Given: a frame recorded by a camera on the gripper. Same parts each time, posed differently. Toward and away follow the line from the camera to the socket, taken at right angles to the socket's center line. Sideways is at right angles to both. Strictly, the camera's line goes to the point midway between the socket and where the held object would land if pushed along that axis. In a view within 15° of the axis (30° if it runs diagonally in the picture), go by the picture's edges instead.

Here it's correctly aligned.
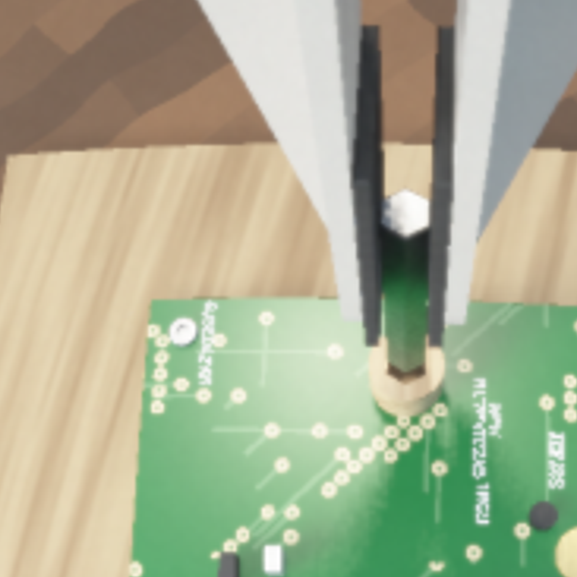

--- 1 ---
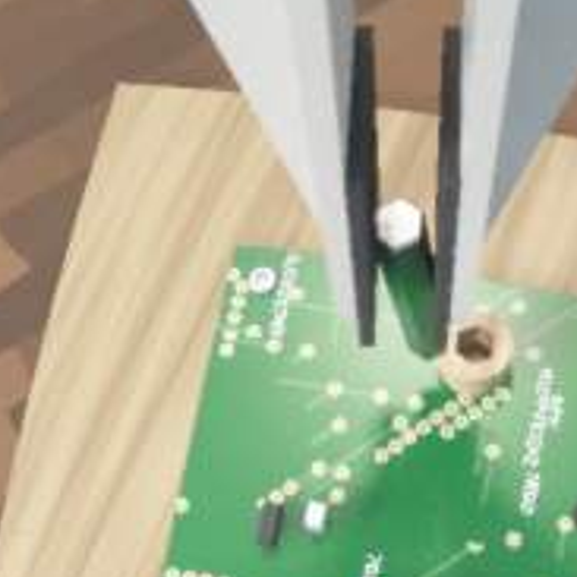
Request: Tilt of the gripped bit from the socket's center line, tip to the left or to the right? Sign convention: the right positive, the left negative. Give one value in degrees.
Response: +3

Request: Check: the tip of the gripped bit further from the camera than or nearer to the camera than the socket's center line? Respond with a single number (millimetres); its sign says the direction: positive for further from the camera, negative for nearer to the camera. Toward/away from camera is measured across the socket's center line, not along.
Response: -1
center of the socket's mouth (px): (475, 344)
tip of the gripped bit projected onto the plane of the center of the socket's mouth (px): (430, 354)

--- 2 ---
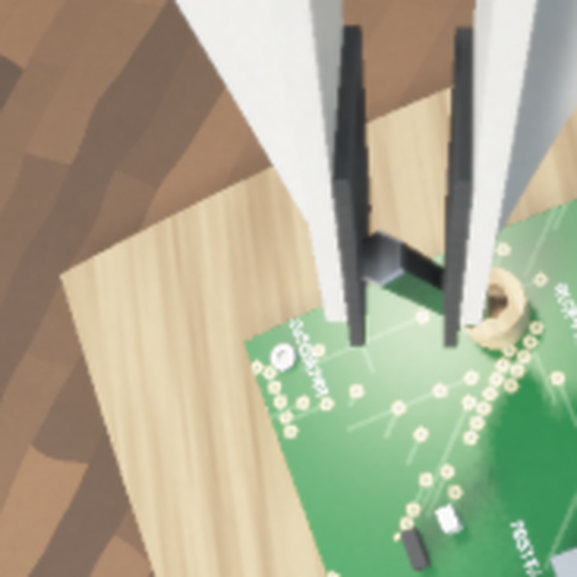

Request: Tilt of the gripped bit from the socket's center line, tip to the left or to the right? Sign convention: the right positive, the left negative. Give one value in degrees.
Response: +7

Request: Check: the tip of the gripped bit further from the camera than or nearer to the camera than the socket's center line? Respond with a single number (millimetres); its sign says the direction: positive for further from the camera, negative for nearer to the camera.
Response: -4
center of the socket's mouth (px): (488, 300)
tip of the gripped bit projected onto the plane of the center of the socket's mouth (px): (485, 331)
